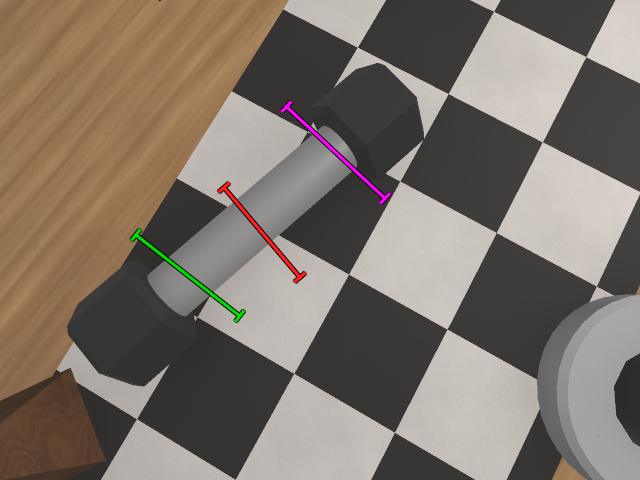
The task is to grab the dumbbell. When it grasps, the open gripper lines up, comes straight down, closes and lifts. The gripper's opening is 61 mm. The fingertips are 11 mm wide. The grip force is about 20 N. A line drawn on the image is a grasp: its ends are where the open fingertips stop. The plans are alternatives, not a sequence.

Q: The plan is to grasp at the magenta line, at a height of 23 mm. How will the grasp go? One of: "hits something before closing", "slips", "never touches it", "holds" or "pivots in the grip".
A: slips

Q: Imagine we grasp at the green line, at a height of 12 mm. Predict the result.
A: It swings in the fingers, since they grip too far from its center of mass.
